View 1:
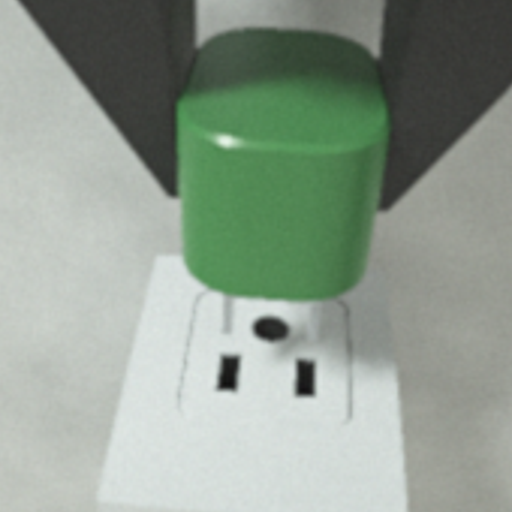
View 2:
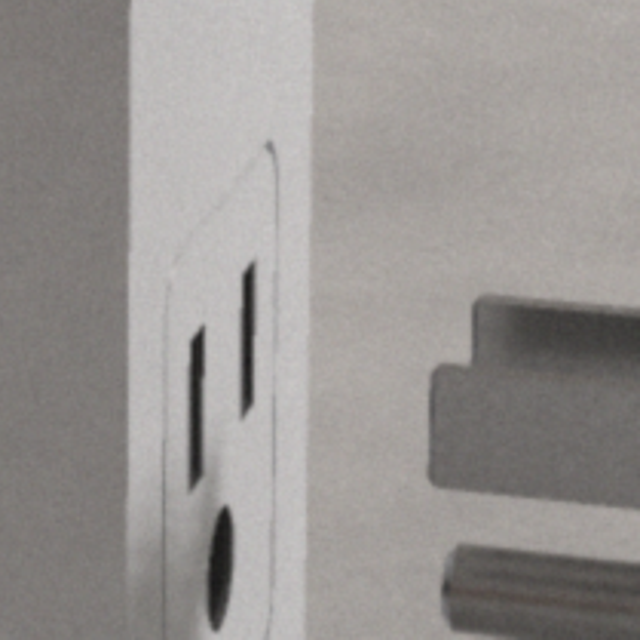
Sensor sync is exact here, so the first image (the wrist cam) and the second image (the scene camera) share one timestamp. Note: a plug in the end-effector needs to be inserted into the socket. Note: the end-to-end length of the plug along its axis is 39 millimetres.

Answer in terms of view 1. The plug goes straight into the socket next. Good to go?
Yes. It's lined up and straight, so push it straight in.
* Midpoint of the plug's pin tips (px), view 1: (271, 302)
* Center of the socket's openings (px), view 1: (268, 352)
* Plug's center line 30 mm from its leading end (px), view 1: (282, 135)
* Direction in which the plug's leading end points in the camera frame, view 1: [-0.02, 0.74, 0.68]
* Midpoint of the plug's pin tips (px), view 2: (449, 480)
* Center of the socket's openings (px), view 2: (221, 464)
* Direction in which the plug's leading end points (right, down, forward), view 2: [-0.91, -0.05, 0.41]
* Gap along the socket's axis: 12 mm
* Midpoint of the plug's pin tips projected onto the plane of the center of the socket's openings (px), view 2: (222, 456)
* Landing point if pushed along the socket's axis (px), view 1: (268, 354)
